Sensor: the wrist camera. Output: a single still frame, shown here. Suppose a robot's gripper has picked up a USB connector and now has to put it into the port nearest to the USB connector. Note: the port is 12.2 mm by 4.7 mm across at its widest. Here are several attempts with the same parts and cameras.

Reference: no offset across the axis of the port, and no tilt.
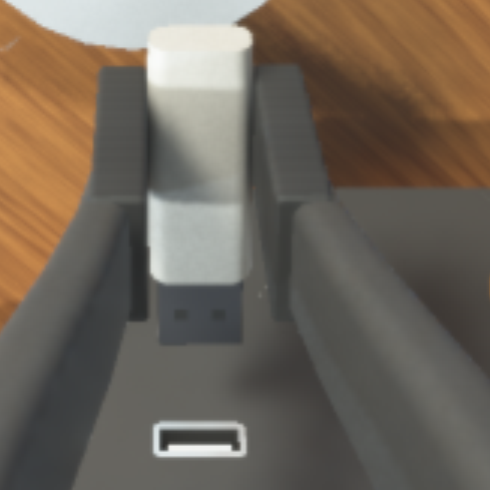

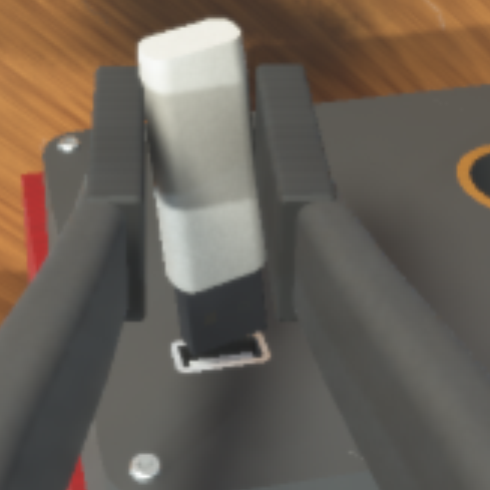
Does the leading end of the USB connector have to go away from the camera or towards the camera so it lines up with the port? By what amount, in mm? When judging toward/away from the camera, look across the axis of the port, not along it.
Away, 2.3 mm
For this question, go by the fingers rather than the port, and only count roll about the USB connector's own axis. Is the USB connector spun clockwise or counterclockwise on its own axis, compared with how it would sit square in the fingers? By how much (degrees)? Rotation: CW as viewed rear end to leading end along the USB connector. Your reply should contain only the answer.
Counterclockwise, 22 degrees
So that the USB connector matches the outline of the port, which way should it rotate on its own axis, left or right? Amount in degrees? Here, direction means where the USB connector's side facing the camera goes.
Left, 11 degrees
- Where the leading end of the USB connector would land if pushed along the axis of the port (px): [224, 362]

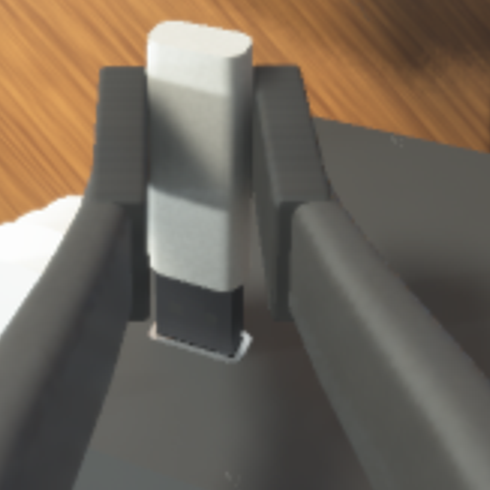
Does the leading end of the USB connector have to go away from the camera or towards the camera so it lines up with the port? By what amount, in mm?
0.0 mm
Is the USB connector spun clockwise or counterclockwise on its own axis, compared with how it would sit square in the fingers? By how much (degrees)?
Clockwise, 24 degrees
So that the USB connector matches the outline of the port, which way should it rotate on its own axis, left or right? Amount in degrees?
0 degrees
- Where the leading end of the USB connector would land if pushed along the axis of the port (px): [199, 336]

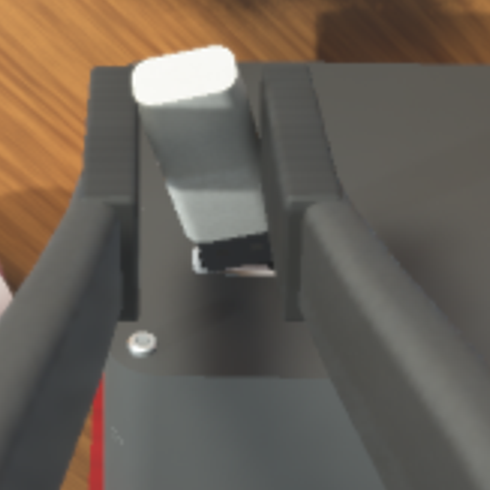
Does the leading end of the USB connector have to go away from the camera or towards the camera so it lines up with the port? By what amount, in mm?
Away, 1.2 mm
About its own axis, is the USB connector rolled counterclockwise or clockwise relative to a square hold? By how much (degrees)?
Counterclockwise, 5 degrees
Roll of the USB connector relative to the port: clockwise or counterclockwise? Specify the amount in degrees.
Counterclockwise, 2 degrees
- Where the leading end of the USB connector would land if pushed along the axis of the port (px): [243, 266]

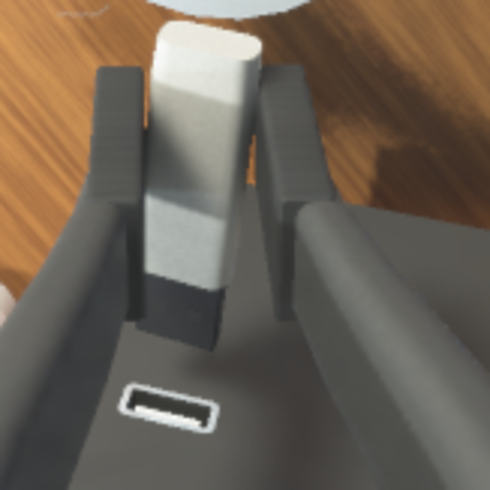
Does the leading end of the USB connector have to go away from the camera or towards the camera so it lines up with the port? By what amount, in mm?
Towards, 3.3 mm
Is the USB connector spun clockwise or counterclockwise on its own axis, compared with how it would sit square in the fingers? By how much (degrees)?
Clockwise, 18 degrees
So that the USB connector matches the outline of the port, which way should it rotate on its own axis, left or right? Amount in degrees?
Right, 5 degrees
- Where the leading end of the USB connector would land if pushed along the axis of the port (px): [170, 392]

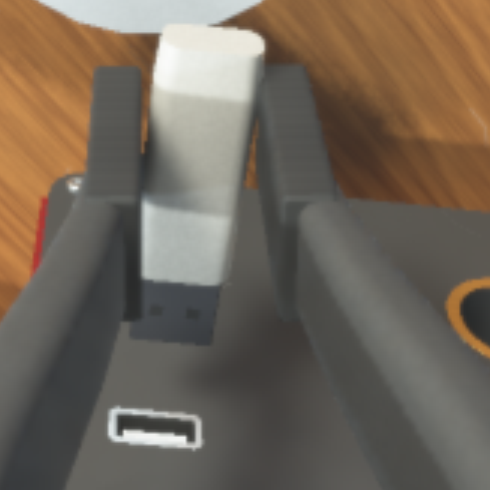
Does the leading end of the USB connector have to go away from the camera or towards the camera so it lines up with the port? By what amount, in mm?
Towards, 0.1 mm
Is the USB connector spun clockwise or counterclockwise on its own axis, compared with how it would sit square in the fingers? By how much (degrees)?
0 degrees
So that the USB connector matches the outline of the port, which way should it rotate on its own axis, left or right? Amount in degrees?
0 degrees
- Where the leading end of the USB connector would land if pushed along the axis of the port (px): [155, 427]

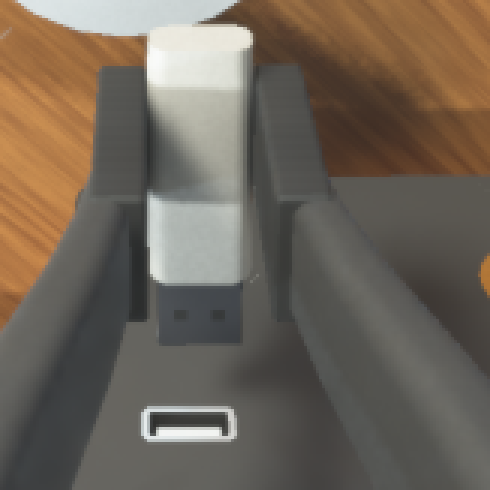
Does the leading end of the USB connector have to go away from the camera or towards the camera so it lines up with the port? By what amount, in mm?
Away, 1.2 mm
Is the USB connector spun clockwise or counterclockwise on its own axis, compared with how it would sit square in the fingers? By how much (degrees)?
0 degrees
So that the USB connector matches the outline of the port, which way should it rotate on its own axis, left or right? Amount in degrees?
0 degrees
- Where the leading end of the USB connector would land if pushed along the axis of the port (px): [199, 430]

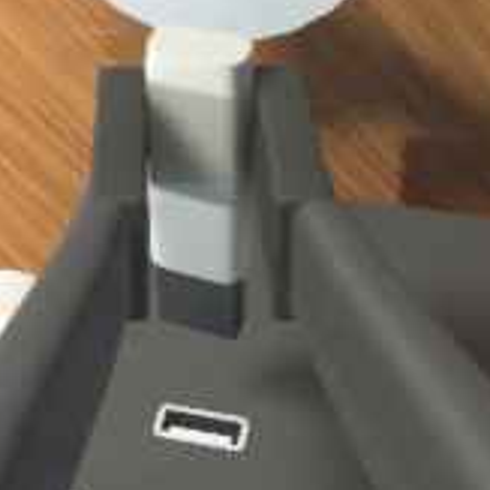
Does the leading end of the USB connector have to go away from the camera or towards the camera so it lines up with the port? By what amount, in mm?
0.0 mm
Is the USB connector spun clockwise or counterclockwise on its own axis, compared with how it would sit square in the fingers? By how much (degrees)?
Clockwise, 22 degrees
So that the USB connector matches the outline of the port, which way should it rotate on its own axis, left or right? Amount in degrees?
Right, 8 degrees
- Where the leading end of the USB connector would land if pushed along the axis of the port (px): [201, 426]
